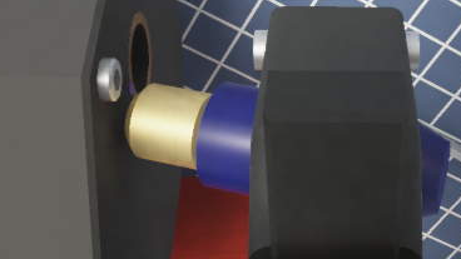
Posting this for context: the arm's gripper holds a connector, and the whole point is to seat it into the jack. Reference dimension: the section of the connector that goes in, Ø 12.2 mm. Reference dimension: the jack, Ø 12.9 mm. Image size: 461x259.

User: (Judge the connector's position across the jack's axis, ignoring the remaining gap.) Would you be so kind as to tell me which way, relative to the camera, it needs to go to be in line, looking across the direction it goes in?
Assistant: Away from the camera
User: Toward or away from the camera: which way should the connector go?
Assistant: Away from the camera
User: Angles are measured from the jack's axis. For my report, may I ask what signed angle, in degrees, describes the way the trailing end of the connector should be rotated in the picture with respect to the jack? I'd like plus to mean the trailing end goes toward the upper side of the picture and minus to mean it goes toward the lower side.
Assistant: +9°
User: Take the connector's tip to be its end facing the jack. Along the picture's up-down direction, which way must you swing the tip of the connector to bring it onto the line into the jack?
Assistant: Downward
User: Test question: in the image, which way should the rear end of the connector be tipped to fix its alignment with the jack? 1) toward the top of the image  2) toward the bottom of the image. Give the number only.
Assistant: 1
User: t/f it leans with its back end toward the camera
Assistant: true
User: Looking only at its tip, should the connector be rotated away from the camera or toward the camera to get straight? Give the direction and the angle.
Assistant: Toward the camera, 13°
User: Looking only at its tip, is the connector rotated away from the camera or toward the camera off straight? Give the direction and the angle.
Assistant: Away from the camera, 13°
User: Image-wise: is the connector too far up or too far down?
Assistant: Too far down
